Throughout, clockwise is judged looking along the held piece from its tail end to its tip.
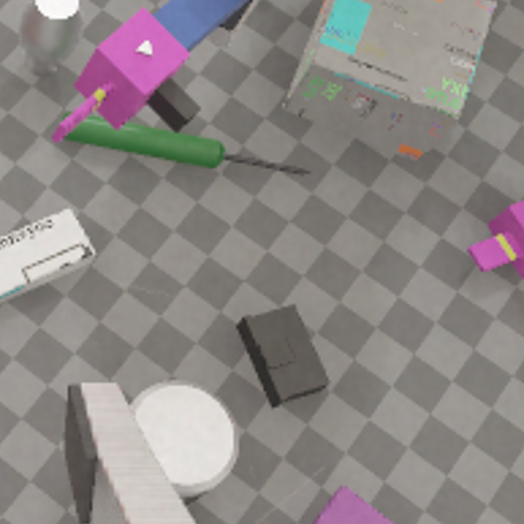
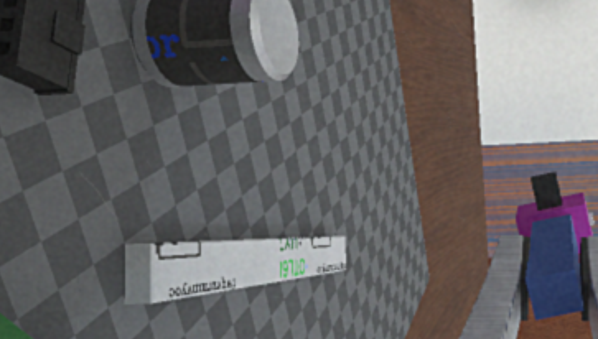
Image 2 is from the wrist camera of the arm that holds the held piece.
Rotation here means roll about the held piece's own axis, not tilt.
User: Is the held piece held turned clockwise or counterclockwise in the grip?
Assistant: Counterclockwise

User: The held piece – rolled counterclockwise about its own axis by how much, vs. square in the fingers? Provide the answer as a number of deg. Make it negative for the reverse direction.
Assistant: +13

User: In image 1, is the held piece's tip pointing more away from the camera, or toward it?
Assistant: Toward

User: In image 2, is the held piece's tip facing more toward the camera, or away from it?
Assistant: Away
